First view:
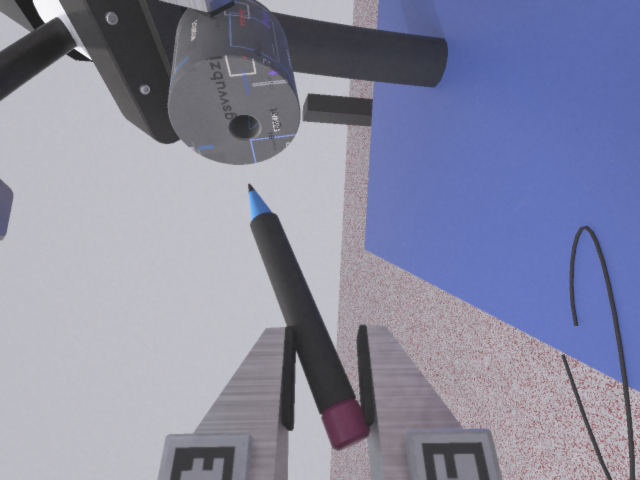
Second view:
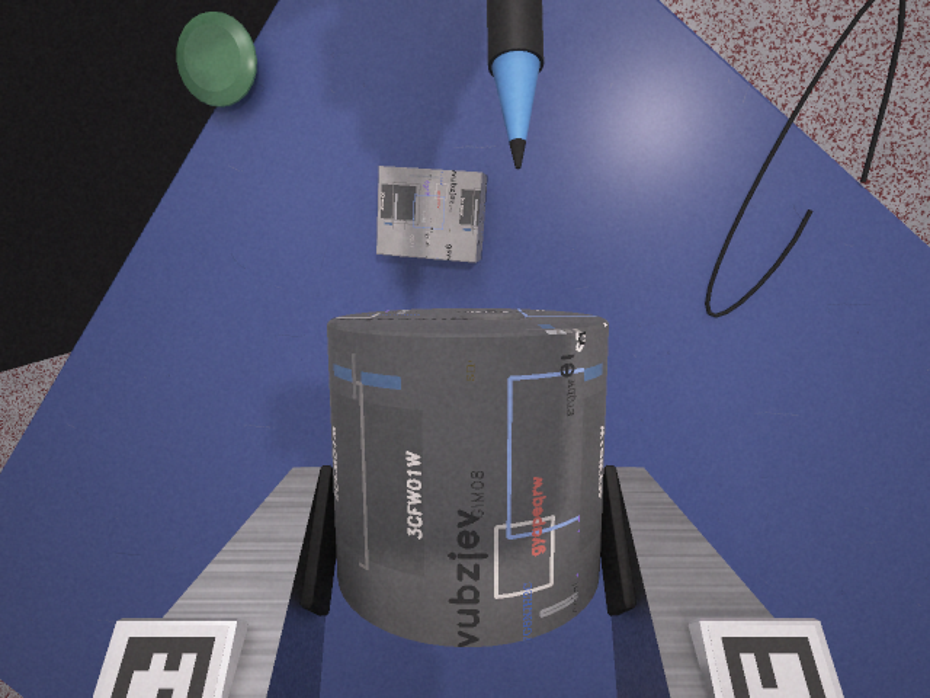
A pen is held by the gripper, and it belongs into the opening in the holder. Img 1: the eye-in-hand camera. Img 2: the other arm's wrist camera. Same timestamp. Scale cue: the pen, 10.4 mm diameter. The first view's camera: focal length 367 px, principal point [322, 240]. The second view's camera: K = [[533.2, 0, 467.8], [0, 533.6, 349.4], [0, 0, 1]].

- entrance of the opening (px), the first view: [245, 128]
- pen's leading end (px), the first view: [249, 184]
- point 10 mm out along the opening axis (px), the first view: [246, 144]
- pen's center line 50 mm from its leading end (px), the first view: [293, 295]
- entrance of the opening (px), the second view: [493, 316]
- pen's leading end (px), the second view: [518, 167]
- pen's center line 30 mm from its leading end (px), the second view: [514, 12]
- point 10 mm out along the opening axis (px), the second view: [494, 263]
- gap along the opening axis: 27.2 mm
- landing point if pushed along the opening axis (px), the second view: [516, 316]
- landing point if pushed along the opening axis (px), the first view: [246, 136]
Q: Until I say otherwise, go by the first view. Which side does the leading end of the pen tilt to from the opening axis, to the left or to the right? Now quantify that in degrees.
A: left, 13.0°
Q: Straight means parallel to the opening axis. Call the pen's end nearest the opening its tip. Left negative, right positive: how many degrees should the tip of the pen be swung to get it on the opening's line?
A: 13.0°
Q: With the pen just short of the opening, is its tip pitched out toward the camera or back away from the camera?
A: Back away from the camera
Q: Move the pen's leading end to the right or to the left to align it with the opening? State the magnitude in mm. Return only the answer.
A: left, 0.2 mm
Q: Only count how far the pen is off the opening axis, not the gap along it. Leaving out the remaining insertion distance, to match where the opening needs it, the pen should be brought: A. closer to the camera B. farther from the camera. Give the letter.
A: A
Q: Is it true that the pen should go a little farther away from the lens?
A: No
